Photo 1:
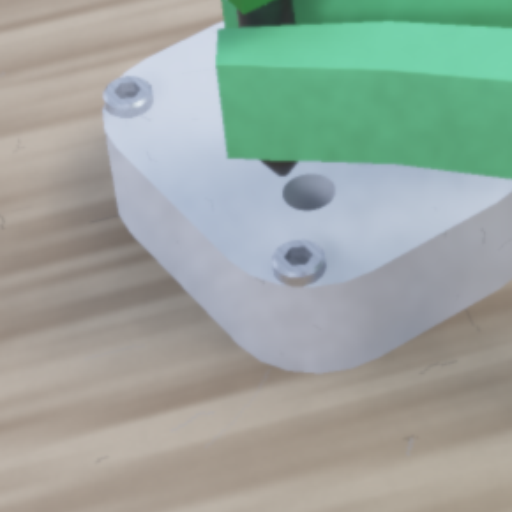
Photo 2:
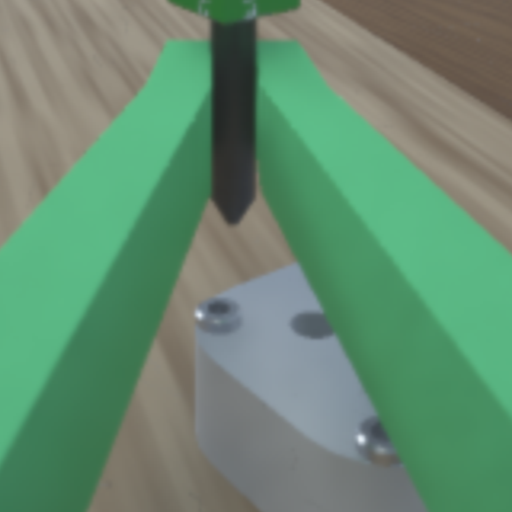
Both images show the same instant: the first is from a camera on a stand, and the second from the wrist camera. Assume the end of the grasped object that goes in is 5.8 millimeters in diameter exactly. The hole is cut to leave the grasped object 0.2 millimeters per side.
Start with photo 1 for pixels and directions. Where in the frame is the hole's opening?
(308, 192)
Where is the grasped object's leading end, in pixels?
(282, 171)
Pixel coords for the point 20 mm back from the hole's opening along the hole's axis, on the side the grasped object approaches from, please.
(295, 58)
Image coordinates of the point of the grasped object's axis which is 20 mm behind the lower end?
(267, 28)
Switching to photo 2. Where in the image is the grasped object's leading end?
(232, 222)
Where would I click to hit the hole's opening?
(314, 325)
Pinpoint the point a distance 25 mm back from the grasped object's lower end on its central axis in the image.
(233, 32)
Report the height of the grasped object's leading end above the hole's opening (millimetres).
12.9 mm
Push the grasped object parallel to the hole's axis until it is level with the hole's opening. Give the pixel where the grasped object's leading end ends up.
(232, 317)
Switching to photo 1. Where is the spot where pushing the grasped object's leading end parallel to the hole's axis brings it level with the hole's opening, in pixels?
(292, 256)
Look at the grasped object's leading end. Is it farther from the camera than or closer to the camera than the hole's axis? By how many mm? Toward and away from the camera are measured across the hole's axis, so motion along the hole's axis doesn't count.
closer, 10.2 mm
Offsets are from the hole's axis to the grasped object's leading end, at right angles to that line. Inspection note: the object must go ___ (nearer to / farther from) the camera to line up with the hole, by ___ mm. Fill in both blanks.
Farther from, 10.2 mm
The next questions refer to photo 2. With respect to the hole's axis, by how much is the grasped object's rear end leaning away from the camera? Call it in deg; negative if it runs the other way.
0
